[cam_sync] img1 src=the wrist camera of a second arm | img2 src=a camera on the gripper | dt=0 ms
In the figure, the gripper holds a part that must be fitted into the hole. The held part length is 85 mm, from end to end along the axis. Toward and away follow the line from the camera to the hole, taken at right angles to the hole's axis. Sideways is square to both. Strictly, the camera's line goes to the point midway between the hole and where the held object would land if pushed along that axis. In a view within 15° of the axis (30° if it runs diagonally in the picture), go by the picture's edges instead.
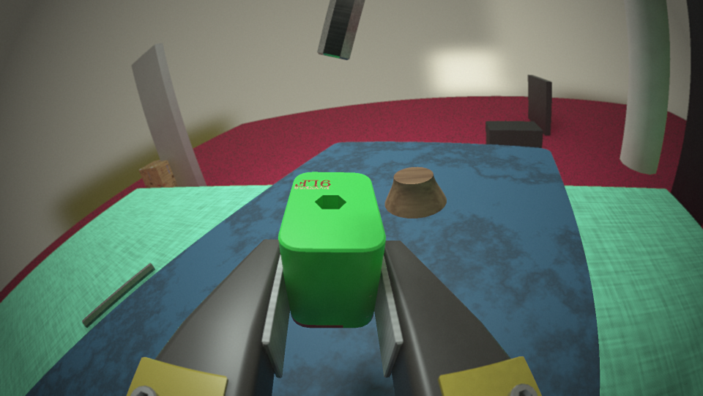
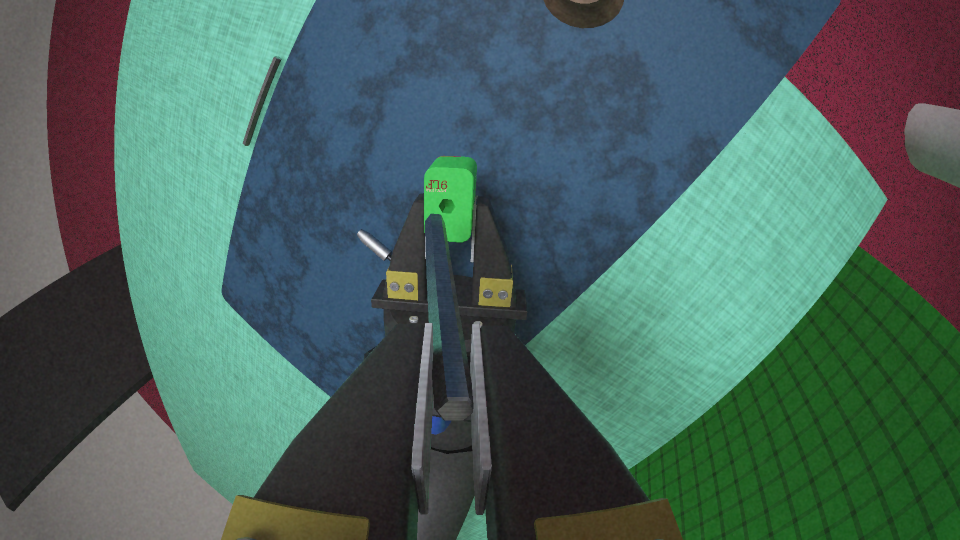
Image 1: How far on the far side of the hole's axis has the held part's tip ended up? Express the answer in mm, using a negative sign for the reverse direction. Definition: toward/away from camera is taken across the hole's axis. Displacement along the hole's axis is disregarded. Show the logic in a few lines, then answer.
Image 1: tip at (332, 57), hole at (330, 201)
Image 2: tip at (434, 221), hole at (446, 206)
Let g be the gap along the axis, d the offset away from image 1's camera, and s the offset to the right in image 1
s ≈ -0.2 mm
In image 1 it looks 31.4 mm out along the axis: 0.86 g + 0.51 d = 31.4
In image 2 it looks 6.8 mm out along the axis: 0.35 g - 0.88 d - 0.32 s = 6.8
Solving: g = 33.2 mm, d = 5.6 mm
Answer: 5.6
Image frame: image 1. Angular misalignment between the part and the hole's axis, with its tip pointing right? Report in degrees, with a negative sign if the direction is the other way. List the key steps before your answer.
Tip at (332, 57)
10 mm back along its center line: (343, 14)
If it were straight, that would be at (334, 13)
The difference has a component of 9.0 px right
At about 4.68 px/mm, that's 9.0 / 4.68 = 1.9 mm
Its back end leans asin(1.9 / 10) = 11° that way, so its tip points left
Answer: -11
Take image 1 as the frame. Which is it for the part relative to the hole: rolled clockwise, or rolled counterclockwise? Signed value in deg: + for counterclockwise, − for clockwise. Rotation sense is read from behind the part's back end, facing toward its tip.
-6
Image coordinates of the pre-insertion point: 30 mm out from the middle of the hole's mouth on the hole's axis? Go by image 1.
(333, 72)
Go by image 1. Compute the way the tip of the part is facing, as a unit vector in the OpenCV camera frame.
[-0.24, 0.85, 0.47]
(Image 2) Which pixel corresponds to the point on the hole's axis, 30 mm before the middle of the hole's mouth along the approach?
(436, 232)
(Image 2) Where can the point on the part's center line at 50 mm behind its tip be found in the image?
(442, 298)
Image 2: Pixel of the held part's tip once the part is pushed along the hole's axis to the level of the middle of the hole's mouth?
(446, 194)
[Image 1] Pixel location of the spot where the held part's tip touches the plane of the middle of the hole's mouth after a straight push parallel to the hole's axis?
(329, 191)
